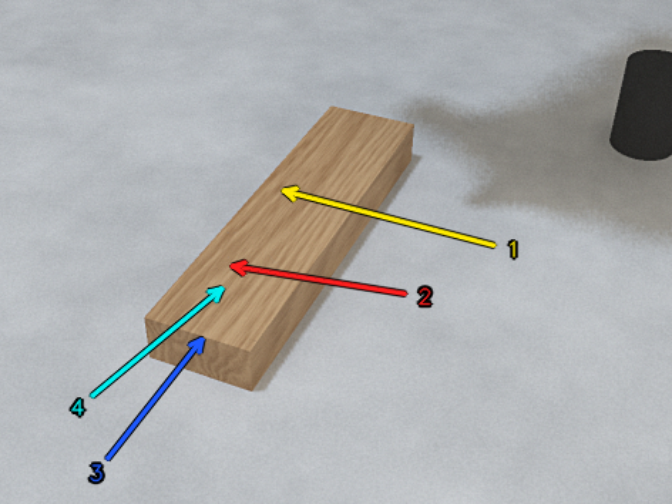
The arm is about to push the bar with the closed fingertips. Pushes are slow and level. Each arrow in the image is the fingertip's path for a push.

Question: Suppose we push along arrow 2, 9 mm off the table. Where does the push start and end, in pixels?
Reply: From (404, 293) to (233, 266)

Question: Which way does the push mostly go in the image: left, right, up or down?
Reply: left

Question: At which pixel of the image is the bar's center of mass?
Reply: (297, 227)

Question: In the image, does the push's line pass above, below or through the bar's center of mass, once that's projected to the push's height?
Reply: Below it

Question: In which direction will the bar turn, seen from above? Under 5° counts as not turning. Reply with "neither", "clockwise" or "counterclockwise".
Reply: clockwise
